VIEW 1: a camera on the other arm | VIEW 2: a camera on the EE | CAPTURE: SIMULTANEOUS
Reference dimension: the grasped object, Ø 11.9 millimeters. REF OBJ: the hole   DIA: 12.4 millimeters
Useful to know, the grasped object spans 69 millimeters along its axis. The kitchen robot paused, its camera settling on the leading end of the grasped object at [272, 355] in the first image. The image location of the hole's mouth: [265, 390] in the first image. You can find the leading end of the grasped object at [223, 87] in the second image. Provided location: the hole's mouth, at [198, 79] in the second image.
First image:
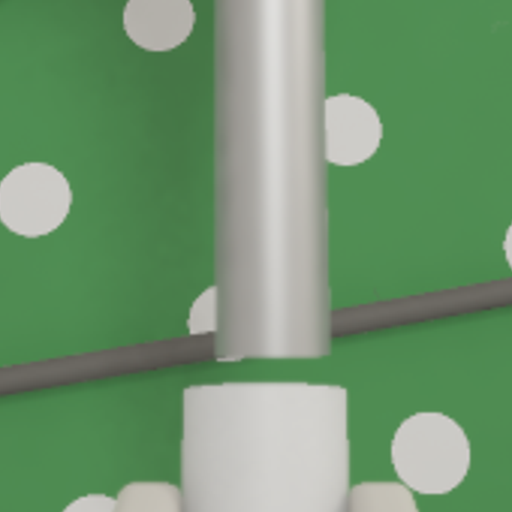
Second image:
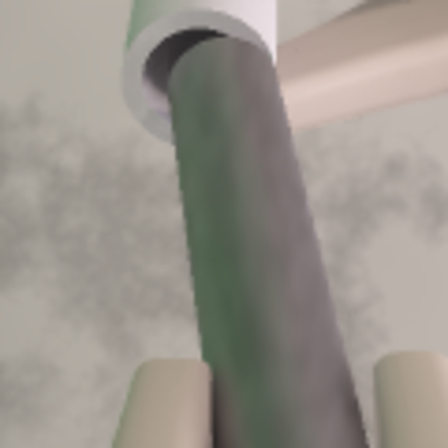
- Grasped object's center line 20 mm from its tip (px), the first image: [271, 162]
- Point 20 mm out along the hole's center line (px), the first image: [265, 200]
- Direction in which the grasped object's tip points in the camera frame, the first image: [0.01, 0.97, -0.24]
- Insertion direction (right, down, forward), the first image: [0.00, 0.93, -0.36]
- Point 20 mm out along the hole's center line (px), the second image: [190, 178]
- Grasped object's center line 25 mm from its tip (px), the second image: [247, 218]
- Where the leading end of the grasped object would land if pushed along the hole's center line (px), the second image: [224, 72]
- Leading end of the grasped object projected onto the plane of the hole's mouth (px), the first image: [273, 388]

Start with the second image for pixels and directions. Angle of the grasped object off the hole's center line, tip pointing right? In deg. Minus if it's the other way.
-7.0

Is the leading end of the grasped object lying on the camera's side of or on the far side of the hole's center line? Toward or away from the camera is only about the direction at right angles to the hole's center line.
Camera's side

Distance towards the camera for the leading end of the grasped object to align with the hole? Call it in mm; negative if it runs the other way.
-1.1

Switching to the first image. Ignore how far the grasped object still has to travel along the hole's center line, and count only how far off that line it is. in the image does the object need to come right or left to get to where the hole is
left

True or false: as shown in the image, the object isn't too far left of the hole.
True
